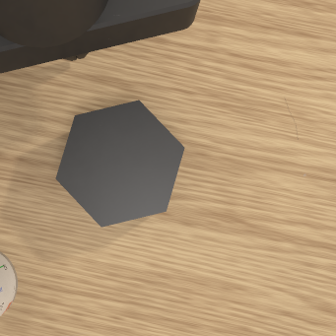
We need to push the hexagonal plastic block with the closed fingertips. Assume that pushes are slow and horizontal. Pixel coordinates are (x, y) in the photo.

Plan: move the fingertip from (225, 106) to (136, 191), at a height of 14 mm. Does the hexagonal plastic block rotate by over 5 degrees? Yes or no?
Yes
